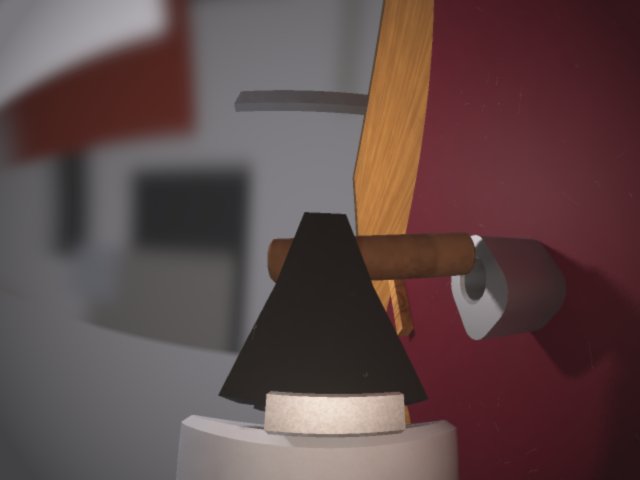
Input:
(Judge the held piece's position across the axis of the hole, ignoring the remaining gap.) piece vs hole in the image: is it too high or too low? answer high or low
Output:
high
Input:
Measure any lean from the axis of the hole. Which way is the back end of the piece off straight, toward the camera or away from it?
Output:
Away from the camera, by 7°.
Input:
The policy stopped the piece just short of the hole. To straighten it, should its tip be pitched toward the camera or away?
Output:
Its tip should be pitched away from the camera.
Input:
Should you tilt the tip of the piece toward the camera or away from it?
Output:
away
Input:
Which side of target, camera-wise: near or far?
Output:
Near.
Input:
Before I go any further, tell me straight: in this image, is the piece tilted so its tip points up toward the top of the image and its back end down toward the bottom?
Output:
Yes
